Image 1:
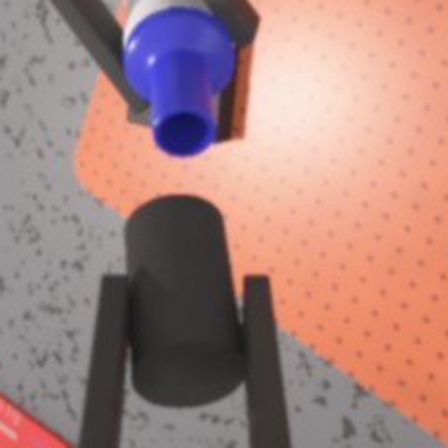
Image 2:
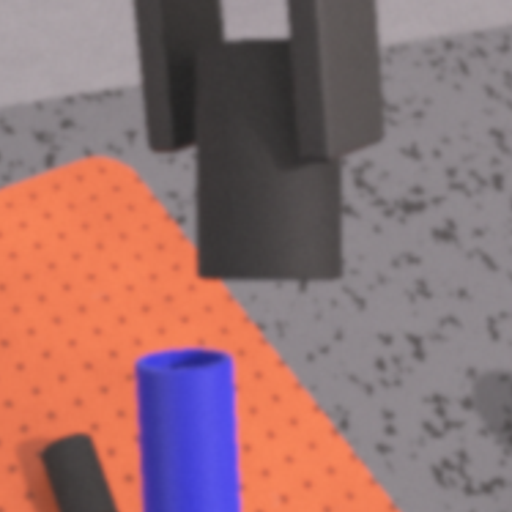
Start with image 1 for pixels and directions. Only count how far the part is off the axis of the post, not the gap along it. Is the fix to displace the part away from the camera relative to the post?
No
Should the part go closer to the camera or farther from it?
Closer
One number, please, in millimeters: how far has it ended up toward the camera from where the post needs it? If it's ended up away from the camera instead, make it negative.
-14.6 mm
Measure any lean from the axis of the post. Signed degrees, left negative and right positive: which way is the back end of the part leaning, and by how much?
+3°
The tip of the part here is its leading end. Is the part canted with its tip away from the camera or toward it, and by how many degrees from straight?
Tip toward the camera, 8°
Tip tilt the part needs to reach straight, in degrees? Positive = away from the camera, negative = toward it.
+8°
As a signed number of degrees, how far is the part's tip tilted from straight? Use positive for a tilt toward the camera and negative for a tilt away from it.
+8°
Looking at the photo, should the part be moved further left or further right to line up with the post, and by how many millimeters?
Further right, 2.5 mm
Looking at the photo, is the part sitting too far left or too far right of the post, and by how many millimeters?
Too far left, 2.5 mm
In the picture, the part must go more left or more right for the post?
More right
